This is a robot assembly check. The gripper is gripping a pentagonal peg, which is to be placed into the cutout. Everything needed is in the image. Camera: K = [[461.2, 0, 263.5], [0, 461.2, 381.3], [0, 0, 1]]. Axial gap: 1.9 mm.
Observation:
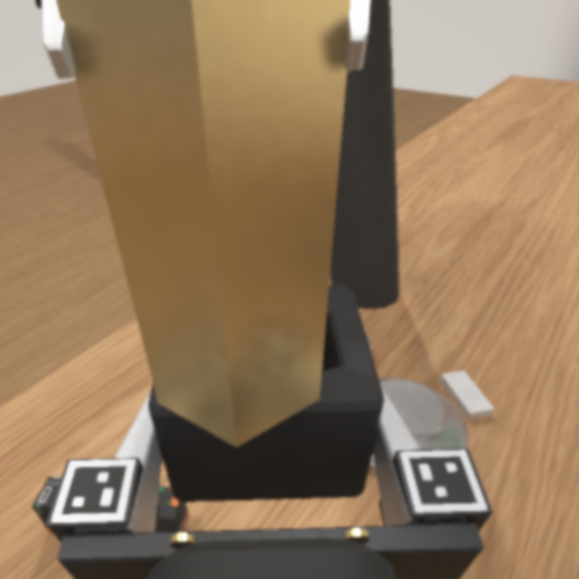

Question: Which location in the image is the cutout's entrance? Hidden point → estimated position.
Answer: [277, 338]

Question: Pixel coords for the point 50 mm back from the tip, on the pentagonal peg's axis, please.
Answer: [222, 174]

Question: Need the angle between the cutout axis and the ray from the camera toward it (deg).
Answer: 52°

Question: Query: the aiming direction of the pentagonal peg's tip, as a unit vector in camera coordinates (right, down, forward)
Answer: [0.02, 0.73, 0.68]

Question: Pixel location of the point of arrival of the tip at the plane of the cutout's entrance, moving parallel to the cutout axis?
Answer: [240, 392]

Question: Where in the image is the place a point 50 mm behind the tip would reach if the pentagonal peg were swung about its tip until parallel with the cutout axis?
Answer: [222, 174]

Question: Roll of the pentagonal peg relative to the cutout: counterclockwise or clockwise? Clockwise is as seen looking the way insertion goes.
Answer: counterclockwise

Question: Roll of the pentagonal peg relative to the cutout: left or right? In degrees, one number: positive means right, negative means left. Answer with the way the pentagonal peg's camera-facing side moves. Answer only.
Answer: +18

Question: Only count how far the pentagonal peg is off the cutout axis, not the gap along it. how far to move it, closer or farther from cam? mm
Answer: farther, 21.2 mm
